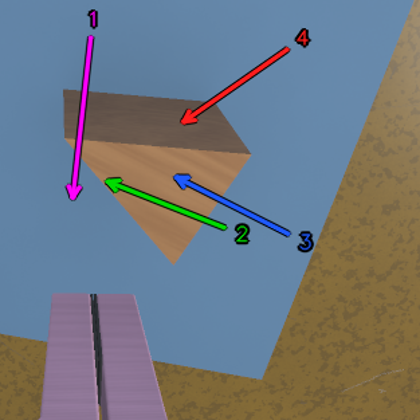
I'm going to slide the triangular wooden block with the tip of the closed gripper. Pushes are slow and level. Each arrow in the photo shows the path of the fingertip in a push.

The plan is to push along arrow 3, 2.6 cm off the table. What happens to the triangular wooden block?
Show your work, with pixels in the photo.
The push goes from (288, 233) to (176, 177).
In the photo, it goes mostly left.
The center of mass is at (152, 156). Projected to the push's height, it's at (155, 165).
The push's line passes through the center of mass.
Pushing left, through the center of mass, slides it with almost no turn.
Answer: It slides along with almost no turn.
